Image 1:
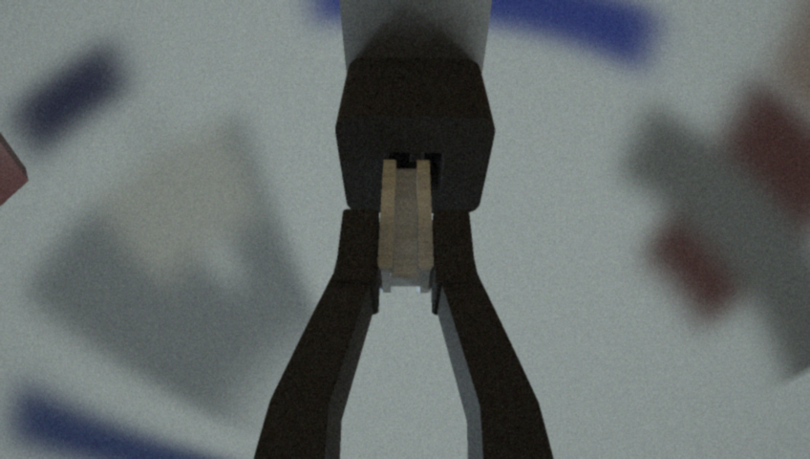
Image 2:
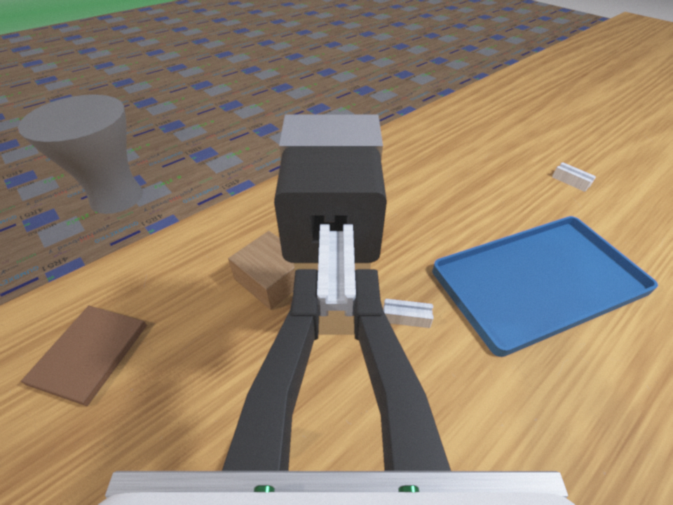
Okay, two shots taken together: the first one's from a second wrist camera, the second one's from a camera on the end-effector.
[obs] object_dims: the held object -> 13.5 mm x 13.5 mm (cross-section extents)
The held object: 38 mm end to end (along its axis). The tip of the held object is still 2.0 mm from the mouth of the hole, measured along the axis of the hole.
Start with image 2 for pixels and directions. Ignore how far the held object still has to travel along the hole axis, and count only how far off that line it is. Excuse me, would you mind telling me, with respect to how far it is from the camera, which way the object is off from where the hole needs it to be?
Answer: Too far from the camera
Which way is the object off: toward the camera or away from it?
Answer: Away from the camera, 1.2 mm.
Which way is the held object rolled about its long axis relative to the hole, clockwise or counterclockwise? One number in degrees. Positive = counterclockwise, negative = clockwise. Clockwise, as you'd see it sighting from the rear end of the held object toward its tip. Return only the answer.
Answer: 0
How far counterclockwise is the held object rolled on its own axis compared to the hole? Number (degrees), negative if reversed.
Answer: 0
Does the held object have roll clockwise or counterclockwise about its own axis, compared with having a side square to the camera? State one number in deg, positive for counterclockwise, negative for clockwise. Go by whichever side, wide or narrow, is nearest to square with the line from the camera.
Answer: 0
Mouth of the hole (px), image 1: (416, 172)
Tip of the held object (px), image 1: (406, 173)
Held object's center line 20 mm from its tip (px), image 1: (405, 225)
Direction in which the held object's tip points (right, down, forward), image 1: [0.01, -0.81, 0.59]
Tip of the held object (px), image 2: (336, 235)
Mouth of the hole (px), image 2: (329, 229)
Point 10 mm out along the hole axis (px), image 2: (329, 246)
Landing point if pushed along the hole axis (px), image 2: (336, 231)
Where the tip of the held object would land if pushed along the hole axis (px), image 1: (406, 169)
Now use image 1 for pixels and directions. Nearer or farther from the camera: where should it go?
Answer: farther
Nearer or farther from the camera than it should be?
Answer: nearer
